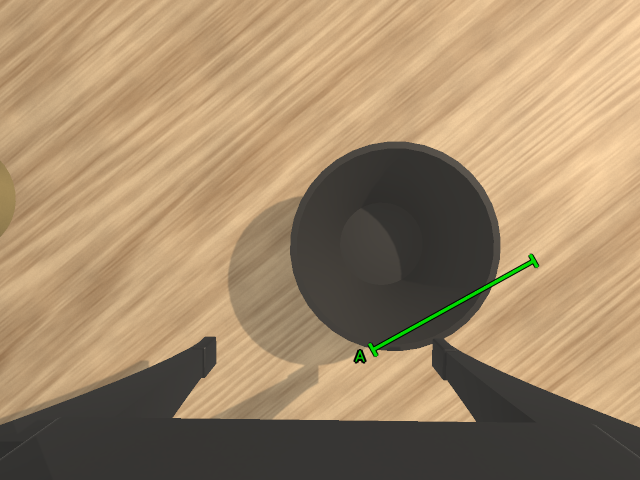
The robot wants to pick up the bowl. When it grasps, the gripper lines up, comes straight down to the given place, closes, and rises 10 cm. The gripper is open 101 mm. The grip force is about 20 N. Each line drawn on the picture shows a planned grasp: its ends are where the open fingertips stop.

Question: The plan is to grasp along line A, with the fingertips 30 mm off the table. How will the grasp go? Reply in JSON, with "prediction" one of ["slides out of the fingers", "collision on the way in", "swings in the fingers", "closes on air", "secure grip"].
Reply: {"prediction": "slides out of the fingers"}
